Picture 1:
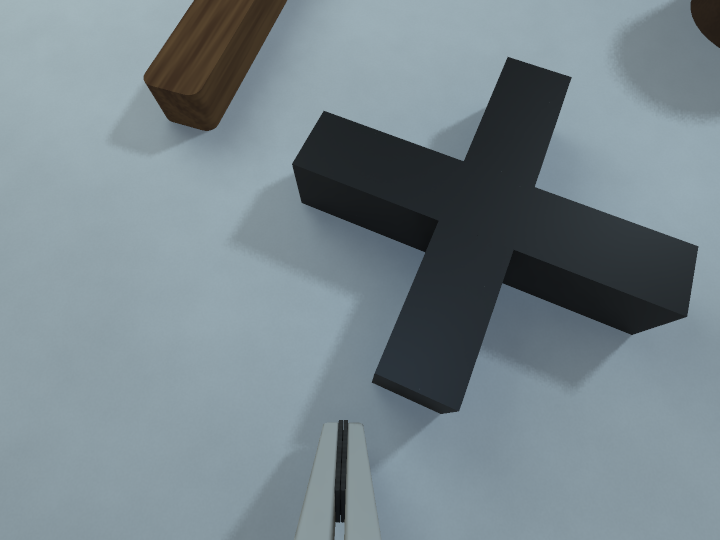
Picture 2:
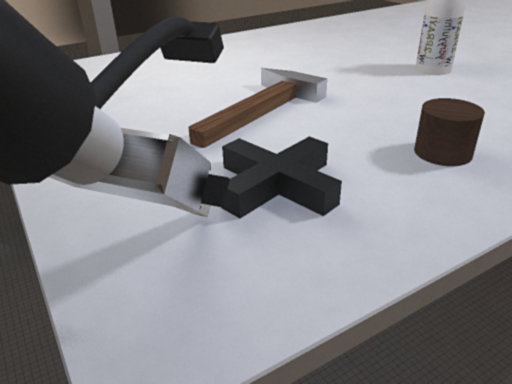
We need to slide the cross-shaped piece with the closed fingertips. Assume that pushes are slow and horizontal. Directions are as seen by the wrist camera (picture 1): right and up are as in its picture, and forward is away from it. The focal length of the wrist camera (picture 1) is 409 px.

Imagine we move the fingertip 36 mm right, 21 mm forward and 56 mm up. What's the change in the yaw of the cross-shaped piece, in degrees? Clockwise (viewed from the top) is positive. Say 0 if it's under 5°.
0

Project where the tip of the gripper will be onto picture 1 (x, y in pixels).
(438, 270)

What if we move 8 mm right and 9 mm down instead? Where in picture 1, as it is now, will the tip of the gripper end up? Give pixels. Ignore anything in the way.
(367, 461)
